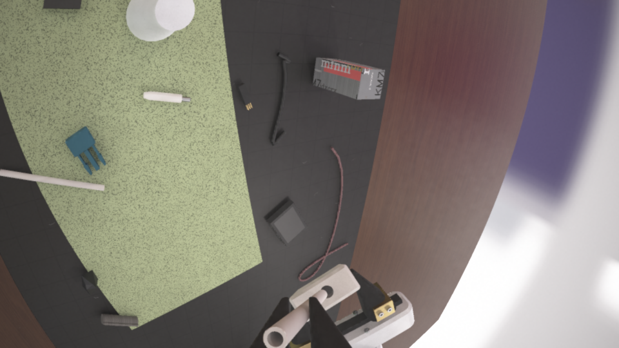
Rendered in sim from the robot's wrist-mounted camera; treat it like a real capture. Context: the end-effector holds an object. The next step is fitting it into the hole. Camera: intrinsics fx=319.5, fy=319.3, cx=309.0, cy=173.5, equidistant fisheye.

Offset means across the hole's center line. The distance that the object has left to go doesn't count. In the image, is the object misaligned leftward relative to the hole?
Yes
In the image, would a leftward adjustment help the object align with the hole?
No
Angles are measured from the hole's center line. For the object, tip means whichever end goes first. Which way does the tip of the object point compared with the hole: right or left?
Right
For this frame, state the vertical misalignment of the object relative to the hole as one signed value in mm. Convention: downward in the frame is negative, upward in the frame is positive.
-1.1 mm
